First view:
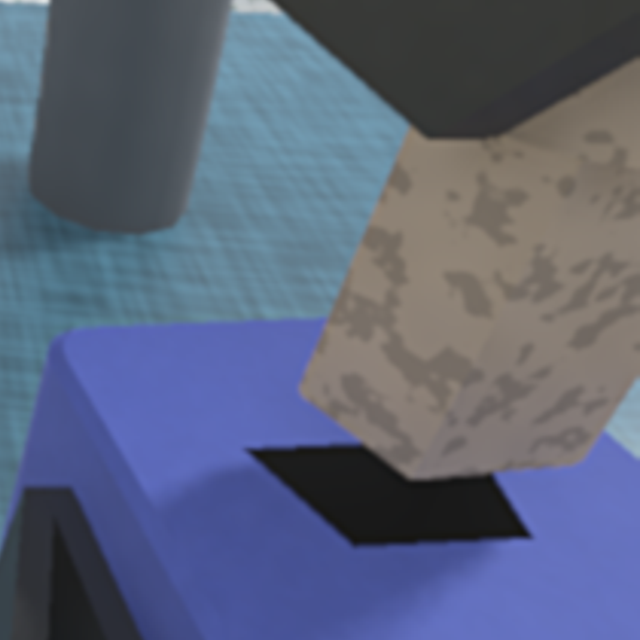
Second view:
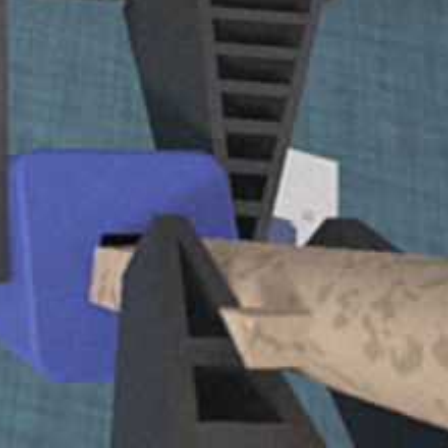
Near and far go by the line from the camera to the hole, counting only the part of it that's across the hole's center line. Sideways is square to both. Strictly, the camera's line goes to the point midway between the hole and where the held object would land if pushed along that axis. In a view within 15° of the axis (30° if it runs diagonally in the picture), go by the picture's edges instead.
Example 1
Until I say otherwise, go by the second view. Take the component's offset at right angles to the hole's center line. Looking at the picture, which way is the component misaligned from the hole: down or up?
Down
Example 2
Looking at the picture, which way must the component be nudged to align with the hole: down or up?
Up
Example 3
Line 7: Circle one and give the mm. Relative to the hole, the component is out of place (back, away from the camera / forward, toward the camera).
Forward, toward the camera, 2.3 mm
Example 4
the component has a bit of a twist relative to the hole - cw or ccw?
ccw
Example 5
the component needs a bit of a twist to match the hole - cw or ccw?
cw
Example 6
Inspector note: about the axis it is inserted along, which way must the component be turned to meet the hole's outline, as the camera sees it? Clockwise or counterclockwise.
clockwise
